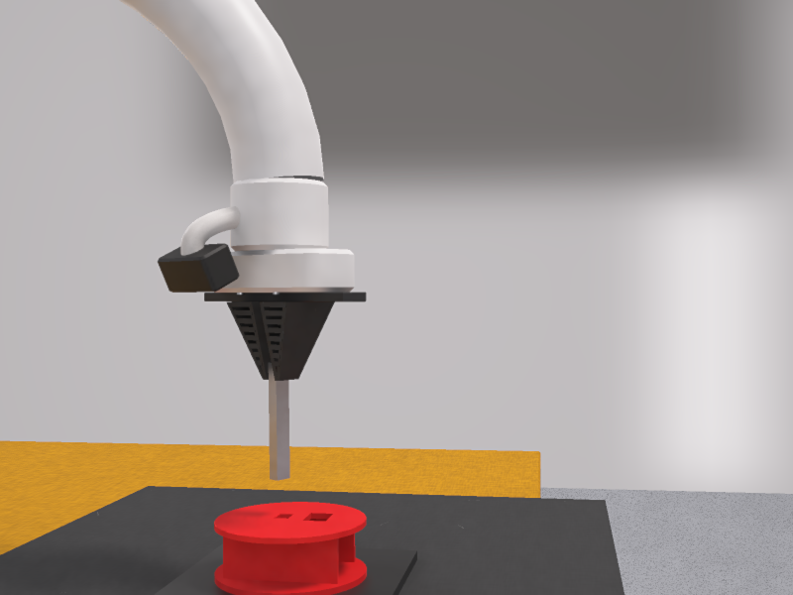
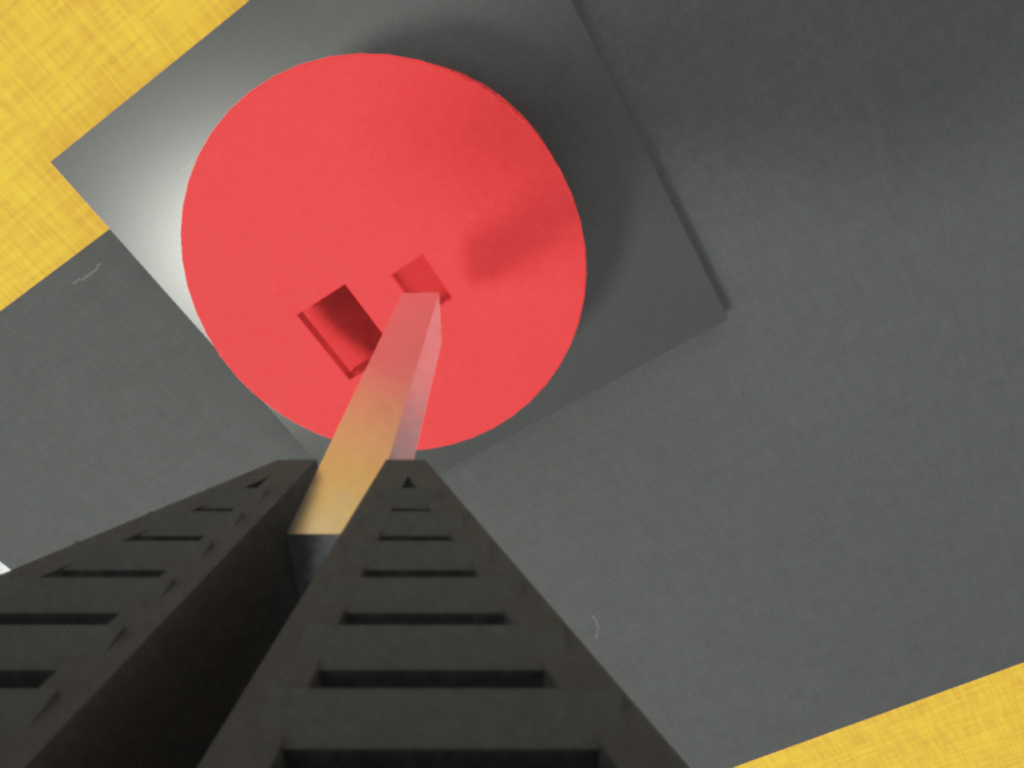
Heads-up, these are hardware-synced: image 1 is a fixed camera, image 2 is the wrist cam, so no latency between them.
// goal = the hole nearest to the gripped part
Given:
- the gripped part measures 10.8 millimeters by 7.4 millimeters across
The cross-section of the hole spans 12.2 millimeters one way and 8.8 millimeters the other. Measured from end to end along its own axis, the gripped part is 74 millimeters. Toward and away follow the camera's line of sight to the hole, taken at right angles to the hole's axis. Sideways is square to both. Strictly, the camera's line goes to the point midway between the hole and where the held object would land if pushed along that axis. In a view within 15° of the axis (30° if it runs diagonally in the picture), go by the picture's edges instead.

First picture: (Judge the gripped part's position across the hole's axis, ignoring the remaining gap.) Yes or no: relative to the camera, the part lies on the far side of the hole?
Yes
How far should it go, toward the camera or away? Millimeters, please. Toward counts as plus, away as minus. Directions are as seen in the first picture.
+1.9 mm
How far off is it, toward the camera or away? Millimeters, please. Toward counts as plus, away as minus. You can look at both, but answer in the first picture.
-1.9 mm
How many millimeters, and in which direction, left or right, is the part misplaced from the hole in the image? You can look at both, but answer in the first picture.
2.4 mm, left
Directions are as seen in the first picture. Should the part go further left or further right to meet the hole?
right
